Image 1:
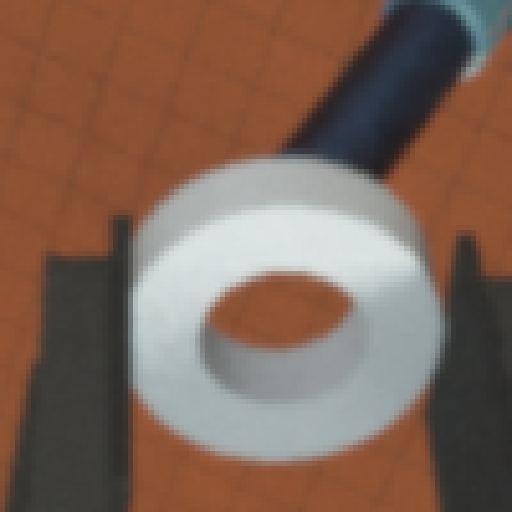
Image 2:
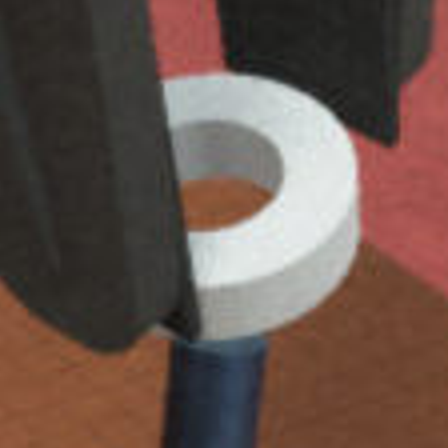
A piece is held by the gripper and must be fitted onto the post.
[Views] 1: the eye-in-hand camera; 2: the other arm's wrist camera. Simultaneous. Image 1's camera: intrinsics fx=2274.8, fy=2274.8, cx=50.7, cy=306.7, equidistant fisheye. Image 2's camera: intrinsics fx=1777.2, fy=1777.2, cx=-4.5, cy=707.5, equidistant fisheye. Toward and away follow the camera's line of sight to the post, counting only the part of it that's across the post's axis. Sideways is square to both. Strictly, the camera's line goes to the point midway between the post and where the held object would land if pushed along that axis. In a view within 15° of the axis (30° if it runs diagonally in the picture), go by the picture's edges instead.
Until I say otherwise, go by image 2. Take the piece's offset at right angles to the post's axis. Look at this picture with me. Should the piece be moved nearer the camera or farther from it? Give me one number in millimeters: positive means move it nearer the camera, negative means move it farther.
-1.9 mm
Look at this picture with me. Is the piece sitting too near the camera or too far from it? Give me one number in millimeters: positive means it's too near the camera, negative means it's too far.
+1.9 mm
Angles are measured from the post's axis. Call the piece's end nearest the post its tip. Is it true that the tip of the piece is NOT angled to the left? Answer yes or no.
yes
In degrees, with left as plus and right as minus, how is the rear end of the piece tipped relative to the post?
+9°
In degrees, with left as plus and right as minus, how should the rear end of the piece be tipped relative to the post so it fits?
-9°
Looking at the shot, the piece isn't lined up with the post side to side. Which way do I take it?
Right
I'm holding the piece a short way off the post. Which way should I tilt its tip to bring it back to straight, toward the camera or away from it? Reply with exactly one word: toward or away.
toward
